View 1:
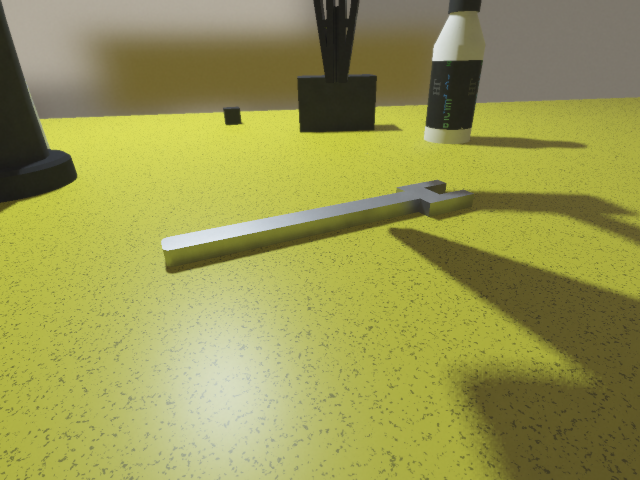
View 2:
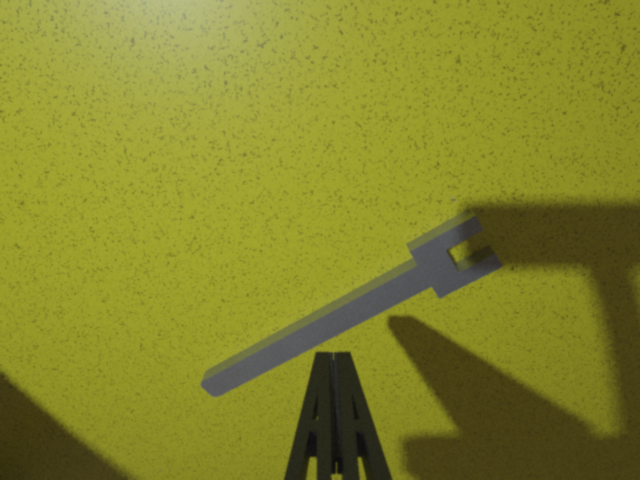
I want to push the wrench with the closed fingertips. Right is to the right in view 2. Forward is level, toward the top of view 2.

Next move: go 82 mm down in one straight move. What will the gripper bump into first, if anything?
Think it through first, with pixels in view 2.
Path of the gripper's tip: (332, 359) to (329, 249)
Height above the table: 73 mm to -9 mm
After 73 mm, a finger hits the table at (327, 251).
Answer: The table
